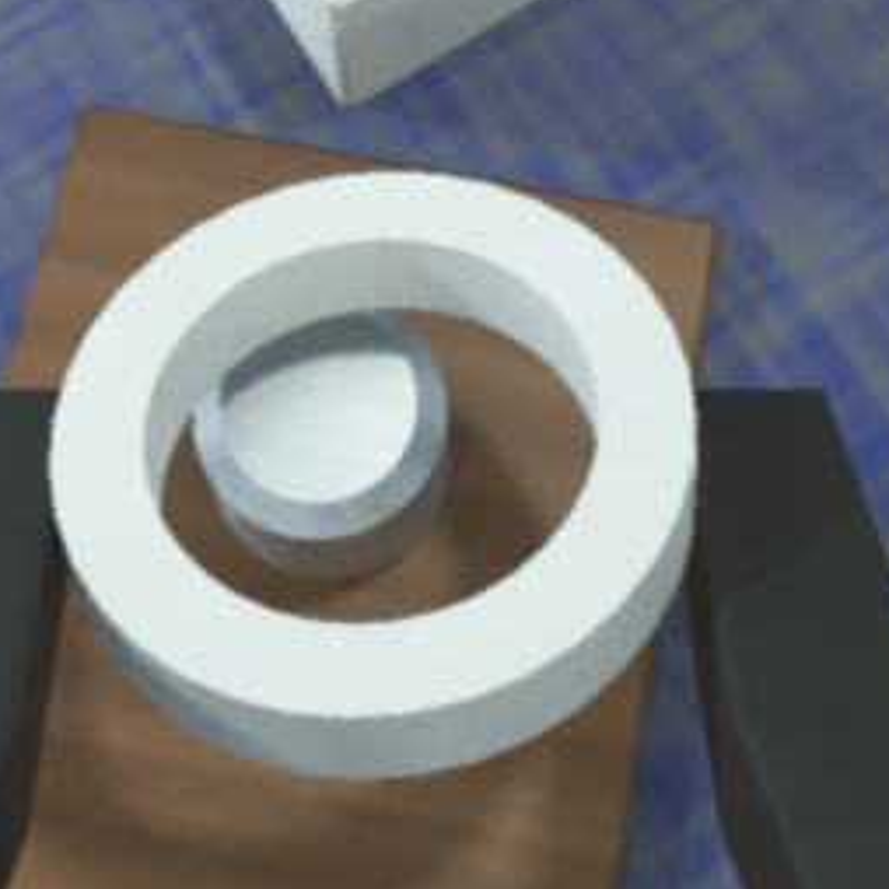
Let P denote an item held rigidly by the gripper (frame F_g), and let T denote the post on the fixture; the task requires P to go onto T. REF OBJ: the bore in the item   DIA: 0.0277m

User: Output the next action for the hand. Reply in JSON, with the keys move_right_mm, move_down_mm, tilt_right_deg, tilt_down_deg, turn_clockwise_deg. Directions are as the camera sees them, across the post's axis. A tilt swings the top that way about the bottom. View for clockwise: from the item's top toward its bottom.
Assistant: {"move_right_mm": -4.8, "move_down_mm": -8.6, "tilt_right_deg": 3, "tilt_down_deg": 21, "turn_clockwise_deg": 0}
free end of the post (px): [317, 402]
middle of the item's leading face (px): [381, 486]
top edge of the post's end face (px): [318, 307]
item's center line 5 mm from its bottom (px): [373, 439]
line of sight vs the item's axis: 34°
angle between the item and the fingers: 74°
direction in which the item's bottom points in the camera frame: [0.10, 0.74, 0.66]
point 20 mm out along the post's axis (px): [296, 314]
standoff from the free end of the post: 12.2 mm
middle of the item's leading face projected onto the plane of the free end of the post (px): [388, 530]
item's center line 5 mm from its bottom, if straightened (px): [377, 466]
